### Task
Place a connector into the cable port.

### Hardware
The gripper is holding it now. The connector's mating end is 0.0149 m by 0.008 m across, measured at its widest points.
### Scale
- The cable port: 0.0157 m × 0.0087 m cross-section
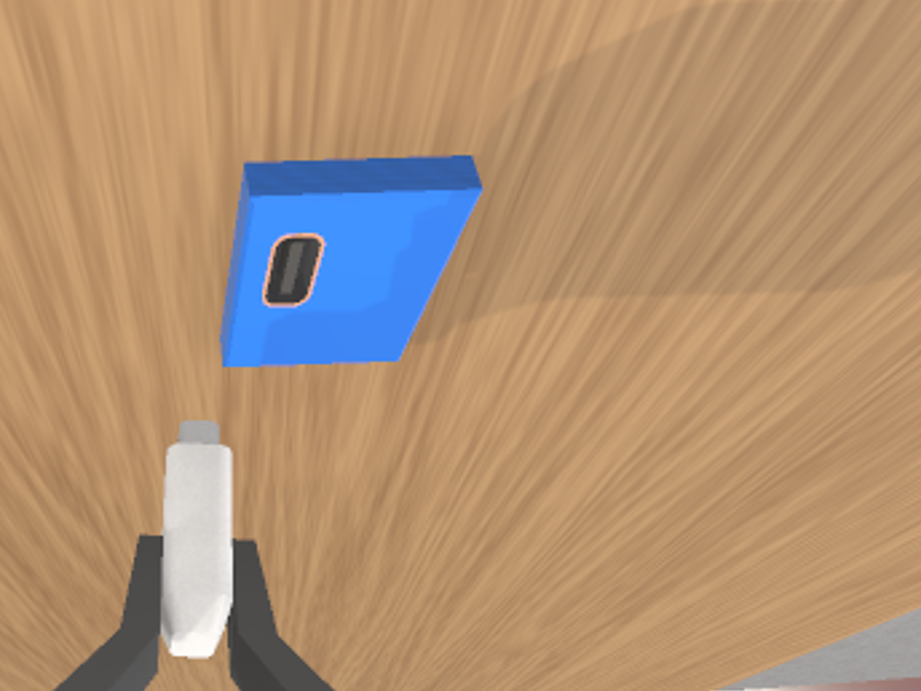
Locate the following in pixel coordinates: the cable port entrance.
(292, 272)
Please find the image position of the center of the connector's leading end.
(197, 443)
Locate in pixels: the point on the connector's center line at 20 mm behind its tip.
(195, 526)
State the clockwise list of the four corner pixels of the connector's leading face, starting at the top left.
(180, 418), (220, 420), (212, 466), (175, 464)
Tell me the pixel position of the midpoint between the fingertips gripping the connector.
(194, 560)
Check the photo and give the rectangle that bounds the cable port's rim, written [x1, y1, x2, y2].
[263, 236, 323, 304]
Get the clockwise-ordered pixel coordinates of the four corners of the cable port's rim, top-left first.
(277, 237), (323, 236), (305, 303), (263, 304)
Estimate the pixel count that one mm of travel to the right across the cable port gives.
5.2
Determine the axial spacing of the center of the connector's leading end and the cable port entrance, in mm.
27
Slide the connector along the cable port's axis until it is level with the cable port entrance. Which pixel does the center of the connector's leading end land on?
(187, 342)
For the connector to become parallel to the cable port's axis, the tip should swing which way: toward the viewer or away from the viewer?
Toward
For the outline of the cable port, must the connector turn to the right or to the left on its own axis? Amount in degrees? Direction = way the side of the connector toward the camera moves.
0.6° left
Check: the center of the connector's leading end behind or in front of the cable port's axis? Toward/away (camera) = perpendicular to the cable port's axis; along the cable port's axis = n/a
Behind
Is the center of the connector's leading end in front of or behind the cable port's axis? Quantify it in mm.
13 mm behind
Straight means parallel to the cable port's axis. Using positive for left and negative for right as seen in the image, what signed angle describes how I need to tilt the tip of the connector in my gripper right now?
4.7°
